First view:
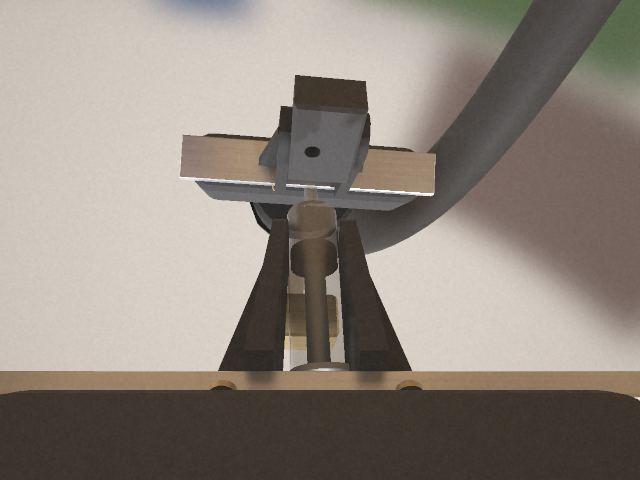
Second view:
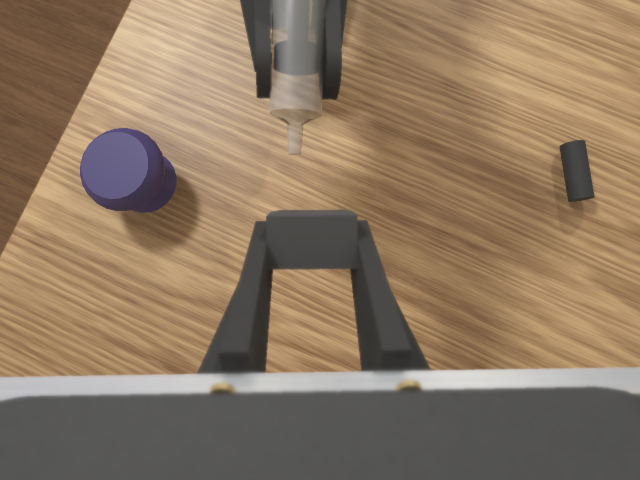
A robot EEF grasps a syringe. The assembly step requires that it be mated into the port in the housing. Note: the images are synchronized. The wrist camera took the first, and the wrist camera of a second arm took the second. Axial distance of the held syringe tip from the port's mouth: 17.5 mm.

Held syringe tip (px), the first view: [310, 186]
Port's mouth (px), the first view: [312, 152]
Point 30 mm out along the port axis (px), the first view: [312, 218]
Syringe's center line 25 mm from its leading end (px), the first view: [313, 247]
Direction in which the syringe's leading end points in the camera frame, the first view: [-0.05, -0.84, 0.54]
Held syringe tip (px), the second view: [294, 154]
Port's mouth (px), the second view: [297, 210]
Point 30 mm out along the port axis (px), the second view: [296, 112]
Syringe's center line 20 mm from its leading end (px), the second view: [296, 88]
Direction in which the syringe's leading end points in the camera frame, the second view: [-0.03, 1.00, 0.07]
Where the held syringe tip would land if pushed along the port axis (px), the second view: [295, 210]
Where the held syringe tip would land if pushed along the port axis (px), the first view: [310, 149]

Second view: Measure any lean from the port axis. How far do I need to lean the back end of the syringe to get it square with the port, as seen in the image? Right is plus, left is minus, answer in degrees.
-2°

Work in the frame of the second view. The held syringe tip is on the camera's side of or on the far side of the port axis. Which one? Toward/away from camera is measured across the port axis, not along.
Far side

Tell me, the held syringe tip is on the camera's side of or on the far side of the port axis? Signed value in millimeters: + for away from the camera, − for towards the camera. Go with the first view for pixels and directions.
-1

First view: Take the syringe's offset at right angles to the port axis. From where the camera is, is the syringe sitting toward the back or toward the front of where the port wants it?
front

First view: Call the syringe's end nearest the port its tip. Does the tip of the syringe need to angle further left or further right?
Further right

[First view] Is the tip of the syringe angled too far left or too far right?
Too far left

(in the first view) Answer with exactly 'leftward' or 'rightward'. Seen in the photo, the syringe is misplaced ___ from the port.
leftward

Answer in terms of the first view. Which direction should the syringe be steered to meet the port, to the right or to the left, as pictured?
It should be steered to the right.
